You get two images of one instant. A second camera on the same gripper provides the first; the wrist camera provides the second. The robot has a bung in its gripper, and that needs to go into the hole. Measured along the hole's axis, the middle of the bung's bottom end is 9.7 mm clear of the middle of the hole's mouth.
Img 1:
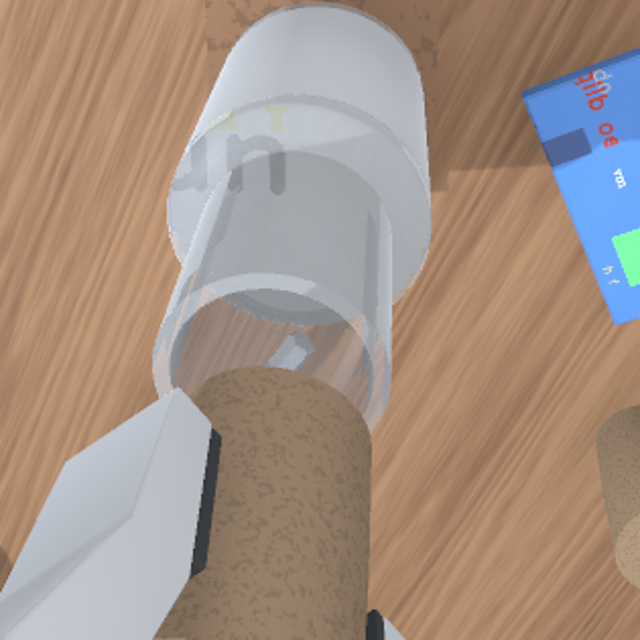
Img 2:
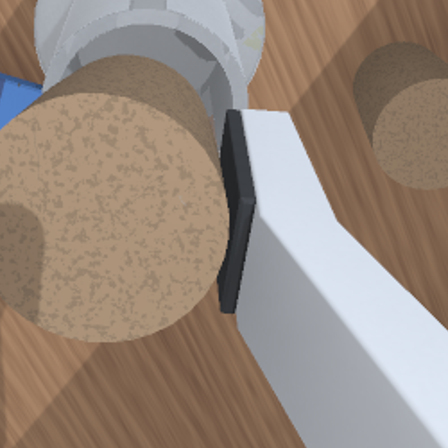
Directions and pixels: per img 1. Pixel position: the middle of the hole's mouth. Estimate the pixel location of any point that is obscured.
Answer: [270, 376]
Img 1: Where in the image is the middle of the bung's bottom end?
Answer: [275, 436]
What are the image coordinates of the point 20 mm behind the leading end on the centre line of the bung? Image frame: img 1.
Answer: [242, 585]
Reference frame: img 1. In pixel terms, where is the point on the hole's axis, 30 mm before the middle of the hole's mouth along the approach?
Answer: [237, 559]
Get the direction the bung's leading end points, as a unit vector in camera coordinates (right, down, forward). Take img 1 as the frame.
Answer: [0.15, -0.50, 0.86]
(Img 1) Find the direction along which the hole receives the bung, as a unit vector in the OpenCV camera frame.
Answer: [0.08, -0.37, 0.92]
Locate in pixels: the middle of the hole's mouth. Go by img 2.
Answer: [144, 109]
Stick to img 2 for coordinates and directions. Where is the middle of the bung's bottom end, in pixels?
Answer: [126, 136]
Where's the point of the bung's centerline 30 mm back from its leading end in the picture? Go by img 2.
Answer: [100, 207]
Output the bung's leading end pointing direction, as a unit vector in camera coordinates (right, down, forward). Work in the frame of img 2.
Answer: [0.12, -0.27, 0.96]
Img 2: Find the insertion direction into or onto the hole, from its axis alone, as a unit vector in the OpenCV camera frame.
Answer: [0.06, -0.41, 0.91]
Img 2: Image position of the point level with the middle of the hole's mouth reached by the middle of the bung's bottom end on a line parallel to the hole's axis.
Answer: [129, 111]
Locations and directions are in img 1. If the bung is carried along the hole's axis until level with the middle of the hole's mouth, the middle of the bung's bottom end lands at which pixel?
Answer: [283, 386]
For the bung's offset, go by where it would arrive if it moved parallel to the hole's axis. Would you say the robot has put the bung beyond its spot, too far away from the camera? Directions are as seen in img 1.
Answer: Yes
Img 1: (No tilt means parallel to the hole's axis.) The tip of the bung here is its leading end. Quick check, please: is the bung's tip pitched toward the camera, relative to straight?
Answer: Yes
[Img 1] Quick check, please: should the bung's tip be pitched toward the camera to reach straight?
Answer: No
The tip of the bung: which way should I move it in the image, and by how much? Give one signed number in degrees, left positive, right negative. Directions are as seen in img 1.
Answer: 3°
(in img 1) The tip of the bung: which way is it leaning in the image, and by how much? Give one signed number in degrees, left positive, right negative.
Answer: -3°
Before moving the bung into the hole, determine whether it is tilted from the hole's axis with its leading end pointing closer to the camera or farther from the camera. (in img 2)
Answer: farther
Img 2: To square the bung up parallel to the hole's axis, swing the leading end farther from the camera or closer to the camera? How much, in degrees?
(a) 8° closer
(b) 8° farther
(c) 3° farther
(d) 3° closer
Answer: a
